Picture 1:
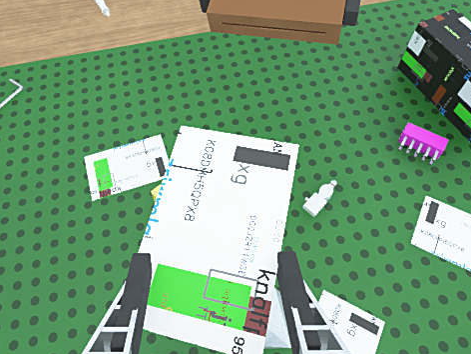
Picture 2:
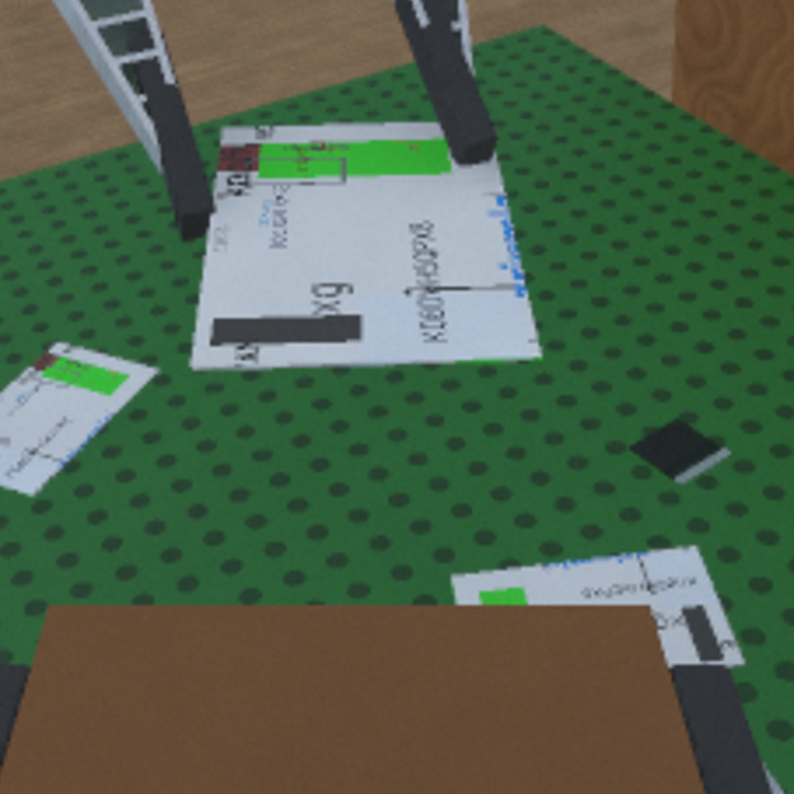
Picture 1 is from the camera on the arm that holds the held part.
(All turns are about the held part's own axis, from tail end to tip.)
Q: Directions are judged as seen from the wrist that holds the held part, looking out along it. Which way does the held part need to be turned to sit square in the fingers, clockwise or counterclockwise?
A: clockwise
